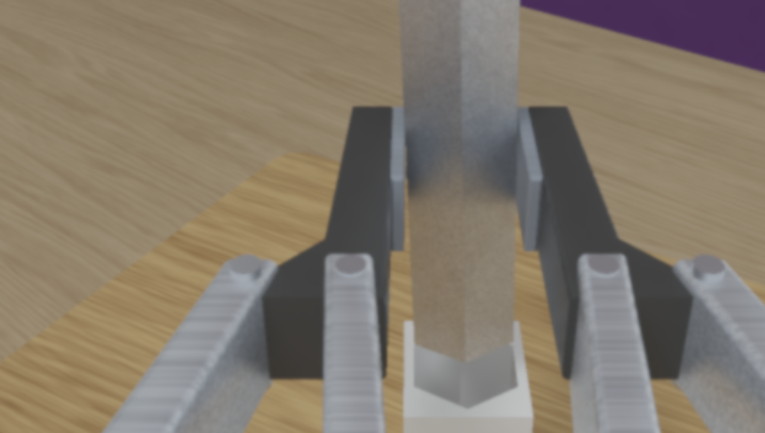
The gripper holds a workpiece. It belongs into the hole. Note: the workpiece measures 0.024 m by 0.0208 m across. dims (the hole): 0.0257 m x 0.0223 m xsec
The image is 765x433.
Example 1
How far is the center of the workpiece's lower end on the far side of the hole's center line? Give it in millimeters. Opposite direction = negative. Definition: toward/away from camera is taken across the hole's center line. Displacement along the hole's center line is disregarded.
1

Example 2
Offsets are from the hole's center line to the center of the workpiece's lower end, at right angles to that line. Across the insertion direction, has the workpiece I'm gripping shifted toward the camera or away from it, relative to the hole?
It has shifted away from the camera.

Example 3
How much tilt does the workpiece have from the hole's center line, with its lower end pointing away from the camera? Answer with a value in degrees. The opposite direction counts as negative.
0.2

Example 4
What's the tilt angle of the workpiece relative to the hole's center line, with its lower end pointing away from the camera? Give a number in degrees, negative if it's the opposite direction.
0.2

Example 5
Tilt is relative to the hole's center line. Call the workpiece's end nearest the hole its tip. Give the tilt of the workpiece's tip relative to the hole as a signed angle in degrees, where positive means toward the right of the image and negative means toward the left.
+2.0°

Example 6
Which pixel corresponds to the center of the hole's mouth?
(464, 365)

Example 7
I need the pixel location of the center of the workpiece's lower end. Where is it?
(462, 324)

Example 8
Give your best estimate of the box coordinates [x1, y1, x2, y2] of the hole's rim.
[413, 329, 517, 406]

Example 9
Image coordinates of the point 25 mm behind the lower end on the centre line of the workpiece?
(461, 227)

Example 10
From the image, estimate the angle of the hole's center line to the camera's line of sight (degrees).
47.7

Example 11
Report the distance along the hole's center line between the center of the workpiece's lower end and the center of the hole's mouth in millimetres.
11 mm

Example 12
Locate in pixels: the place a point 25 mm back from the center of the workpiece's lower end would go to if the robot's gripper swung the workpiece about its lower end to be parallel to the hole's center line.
(465, 227)

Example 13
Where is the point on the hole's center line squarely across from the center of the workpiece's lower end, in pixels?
(466, 326)

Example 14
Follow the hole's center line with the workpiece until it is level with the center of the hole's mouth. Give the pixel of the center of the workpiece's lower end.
(461, 363)
